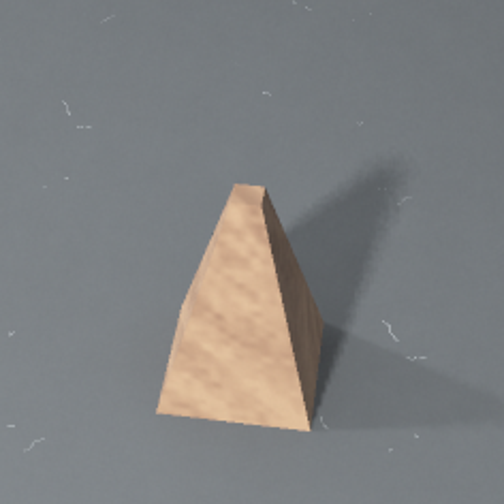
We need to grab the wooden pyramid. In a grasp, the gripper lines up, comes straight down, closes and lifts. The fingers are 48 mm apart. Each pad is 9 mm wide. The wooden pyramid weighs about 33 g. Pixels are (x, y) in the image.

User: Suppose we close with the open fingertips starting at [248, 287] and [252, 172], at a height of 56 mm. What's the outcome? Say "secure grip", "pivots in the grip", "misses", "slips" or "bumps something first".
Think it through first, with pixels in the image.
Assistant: Way in: clear.
The fingers overlap it by 11 mm from their tips.
Width at the pads: 14 mm
Once gripped, the pads press on it about 15° from head-on.
Weight: about 33 g
Center of mass: [244, 318], 1 mm horizontally from the middle of where it's gripped
The pads can hold that.
Answer: secure grip
